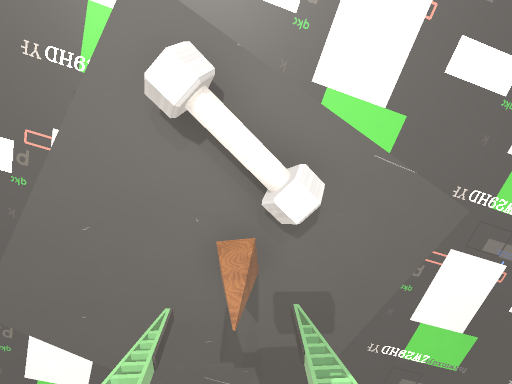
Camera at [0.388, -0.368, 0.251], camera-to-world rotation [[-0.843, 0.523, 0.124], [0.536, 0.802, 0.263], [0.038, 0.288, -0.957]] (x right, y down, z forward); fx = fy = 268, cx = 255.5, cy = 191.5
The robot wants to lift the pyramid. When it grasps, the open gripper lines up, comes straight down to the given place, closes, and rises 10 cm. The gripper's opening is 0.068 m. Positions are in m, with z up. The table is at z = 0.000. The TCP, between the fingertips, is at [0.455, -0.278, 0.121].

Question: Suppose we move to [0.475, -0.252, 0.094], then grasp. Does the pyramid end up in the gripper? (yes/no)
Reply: yes

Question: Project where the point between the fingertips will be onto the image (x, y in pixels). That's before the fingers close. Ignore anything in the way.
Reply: [231, 322]

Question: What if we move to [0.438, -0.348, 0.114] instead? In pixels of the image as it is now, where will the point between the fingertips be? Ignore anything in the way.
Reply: [186, 196]

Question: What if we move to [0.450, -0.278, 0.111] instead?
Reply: [240, 296]

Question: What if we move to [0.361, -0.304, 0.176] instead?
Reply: [425, 242]

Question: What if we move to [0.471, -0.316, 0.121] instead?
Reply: [171, 279]
